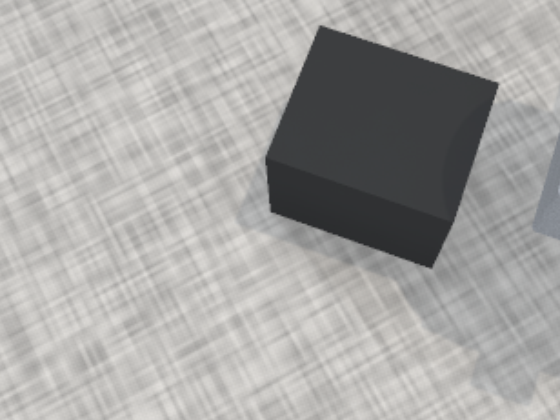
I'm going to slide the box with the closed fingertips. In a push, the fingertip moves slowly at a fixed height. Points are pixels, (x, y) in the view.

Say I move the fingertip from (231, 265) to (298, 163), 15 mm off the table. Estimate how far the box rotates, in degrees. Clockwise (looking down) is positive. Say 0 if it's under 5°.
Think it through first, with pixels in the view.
In the view, it goes mostly up.
The center of mass is at (377, 151). Projected to the push's height, it's at (375, 165).
The push's line passes left of the center of mass.
Pushing up, left of the center of mass, turns it clockwise.
Answer: 27
